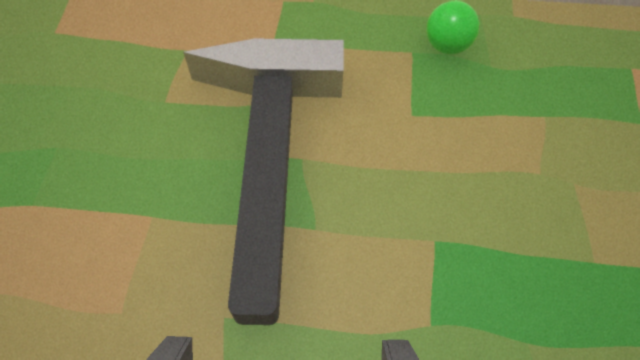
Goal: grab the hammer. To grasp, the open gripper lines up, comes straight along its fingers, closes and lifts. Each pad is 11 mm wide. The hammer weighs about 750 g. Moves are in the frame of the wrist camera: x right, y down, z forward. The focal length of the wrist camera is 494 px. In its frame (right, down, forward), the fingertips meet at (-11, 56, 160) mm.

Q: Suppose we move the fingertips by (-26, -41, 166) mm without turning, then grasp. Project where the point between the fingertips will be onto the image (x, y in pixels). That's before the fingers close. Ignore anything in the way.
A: (265, 203)

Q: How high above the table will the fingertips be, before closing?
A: 11 mm

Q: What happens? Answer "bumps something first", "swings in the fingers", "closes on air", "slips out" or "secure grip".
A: swings in the fingers

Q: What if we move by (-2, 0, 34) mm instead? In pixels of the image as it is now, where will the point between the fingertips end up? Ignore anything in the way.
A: (287, 323)

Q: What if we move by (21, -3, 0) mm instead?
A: (351, 344)

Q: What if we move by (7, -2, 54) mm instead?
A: (311, 306)
